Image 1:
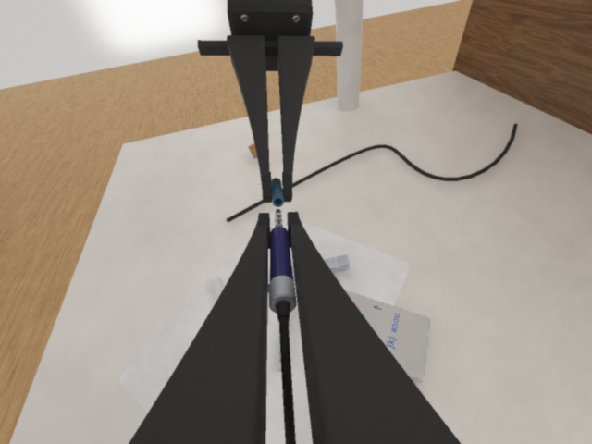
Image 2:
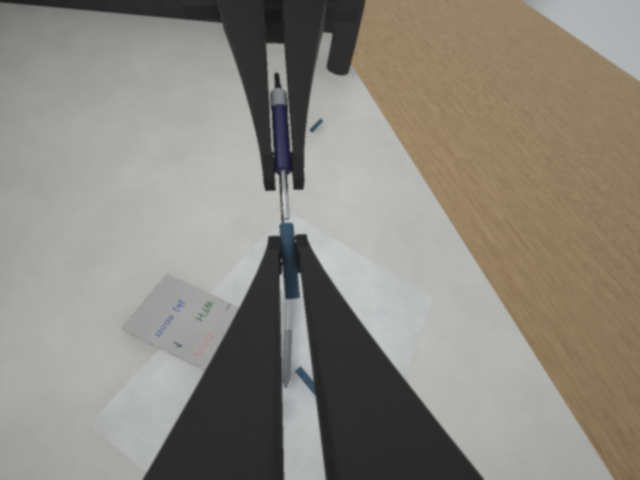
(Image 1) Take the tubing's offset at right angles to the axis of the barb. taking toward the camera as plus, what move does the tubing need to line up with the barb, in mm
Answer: -4.3 mm
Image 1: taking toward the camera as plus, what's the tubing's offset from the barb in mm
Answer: +4.3 mm
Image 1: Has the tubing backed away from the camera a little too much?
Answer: No
